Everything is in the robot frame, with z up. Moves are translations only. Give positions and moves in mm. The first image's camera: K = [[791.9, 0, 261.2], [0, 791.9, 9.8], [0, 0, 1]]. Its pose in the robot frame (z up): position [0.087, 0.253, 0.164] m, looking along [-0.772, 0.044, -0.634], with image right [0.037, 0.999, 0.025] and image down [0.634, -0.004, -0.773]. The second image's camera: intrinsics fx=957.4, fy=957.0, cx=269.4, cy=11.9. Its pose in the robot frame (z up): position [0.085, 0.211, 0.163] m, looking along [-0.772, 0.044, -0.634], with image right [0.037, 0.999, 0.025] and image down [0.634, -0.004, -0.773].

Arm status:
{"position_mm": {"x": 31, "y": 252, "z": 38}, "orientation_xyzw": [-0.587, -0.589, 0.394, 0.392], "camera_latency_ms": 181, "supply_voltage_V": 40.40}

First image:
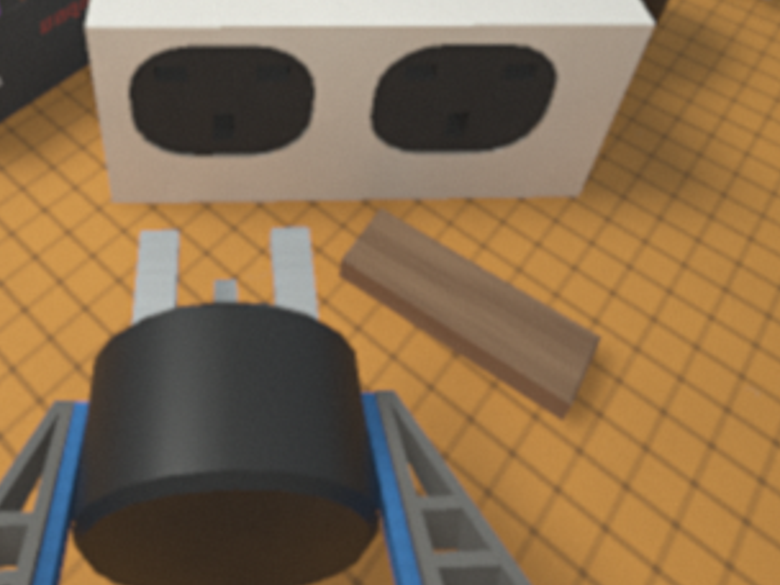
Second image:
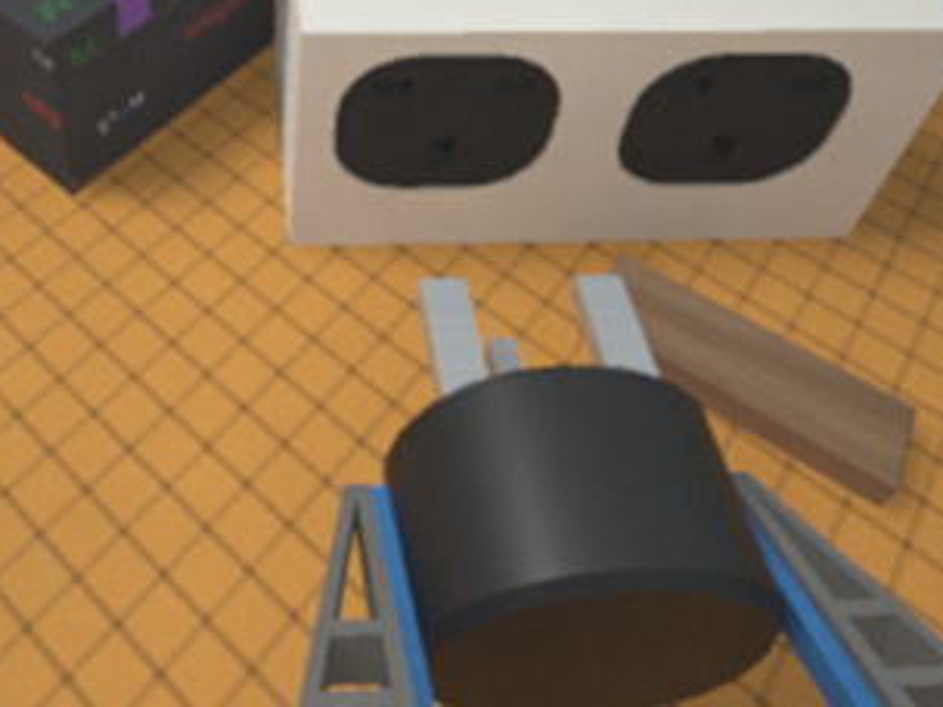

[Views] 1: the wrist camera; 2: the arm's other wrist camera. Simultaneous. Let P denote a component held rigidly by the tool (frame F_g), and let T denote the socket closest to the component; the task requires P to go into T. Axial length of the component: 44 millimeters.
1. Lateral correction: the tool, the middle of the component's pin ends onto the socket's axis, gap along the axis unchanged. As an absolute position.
{"x": 31, "y": 251, "z": 34}
